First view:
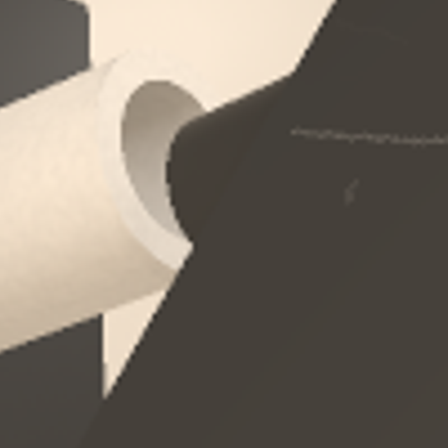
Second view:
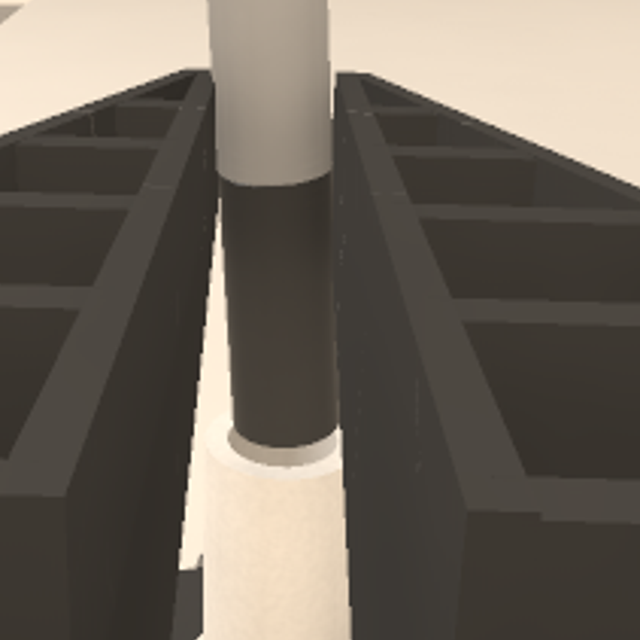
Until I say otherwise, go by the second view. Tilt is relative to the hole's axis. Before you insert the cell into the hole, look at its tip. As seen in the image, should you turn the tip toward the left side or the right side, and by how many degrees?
The left side, 4 degrees

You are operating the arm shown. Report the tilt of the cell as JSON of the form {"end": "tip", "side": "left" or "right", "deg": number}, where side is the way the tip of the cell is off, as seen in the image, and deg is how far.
{"end": "tip", "side": "right", "deg": 4}

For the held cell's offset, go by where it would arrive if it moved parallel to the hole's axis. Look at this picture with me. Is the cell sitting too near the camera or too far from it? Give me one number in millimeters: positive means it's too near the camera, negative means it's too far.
+4.2 mm

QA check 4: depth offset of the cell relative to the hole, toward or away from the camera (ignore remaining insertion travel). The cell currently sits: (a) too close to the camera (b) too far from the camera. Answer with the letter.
a

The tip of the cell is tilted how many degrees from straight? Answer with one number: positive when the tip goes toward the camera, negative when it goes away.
-2°
